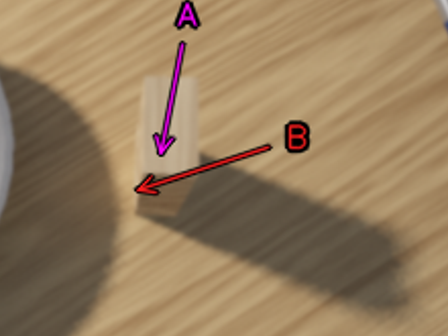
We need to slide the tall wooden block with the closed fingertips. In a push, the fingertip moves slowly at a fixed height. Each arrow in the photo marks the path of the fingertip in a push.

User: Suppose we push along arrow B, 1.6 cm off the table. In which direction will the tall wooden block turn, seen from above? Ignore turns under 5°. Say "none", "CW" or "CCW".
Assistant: CW

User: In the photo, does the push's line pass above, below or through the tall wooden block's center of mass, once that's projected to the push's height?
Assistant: Below it

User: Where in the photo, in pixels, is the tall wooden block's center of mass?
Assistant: (162, 155)

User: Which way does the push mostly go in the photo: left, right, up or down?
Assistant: left
